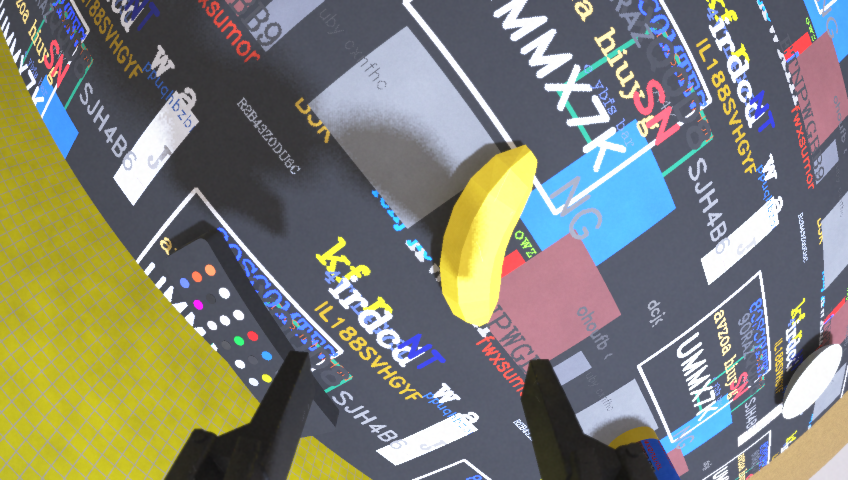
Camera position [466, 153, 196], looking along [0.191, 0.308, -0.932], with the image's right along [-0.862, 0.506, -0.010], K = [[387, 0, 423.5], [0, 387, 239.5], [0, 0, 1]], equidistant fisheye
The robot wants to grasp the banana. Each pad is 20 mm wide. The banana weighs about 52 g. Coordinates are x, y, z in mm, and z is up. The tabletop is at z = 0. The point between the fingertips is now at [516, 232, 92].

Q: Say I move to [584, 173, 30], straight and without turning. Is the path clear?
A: Yes
